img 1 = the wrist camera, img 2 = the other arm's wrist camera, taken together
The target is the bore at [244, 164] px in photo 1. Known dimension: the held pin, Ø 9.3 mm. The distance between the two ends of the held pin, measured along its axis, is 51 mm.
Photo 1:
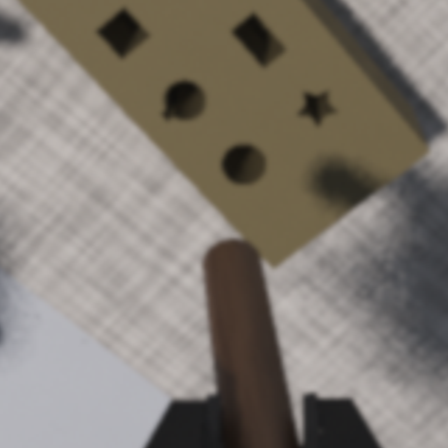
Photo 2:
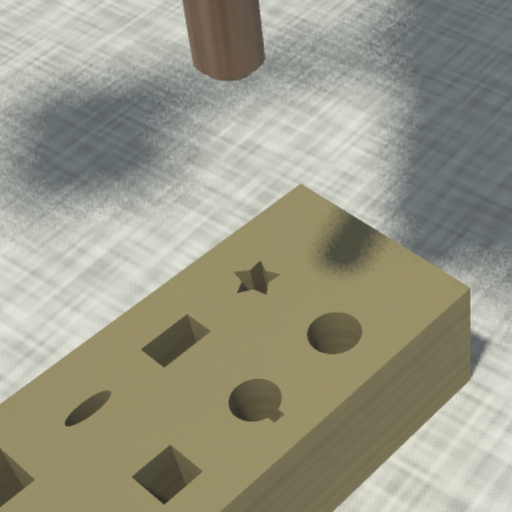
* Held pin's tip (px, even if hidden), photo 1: [231, 259]
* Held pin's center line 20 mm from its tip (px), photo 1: [243, 334]
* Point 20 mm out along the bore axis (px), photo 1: [243, 205]
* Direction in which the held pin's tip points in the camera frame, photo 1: [-0.11, -0.38, 0.92]
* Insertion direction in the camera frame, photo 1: [-0.01, -0.34, 0.94]
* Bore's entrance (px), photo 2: [334, 332]
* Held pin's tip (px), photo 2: [230, 68]
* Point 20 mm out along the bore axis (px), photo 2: [322, 252]
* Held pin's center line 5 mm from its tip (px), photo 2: [225, 32]
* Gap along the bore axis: 57 mm
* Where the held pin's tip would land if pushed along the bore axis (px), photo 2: [287, 345]
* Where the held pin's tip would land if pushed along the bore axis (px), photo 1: [237, 128]
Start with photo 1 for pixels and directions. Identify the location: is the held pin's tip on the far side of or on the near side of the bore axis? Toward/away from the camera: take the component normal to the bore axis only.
Near side
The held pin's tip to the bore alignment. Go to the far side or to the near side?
Far side
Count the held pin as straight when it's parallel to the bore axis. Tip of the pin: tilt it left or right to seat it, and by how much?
Right by 6°
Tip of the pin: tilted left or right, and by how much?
Left by 6°
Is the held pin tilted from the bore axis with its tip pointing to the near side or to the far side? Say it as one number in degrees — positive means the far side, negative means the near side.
-3
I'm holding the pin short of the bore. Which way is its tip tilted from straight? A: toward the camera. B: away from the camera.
A
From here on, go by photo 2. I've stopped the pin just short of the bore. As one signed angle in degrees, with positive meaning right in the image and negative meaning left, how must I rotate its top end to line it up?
-3°
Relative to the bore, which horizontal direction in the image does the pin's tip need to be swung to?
Right
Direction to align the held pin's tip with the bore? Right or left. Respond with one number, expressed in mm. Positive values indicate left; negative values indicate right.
-8
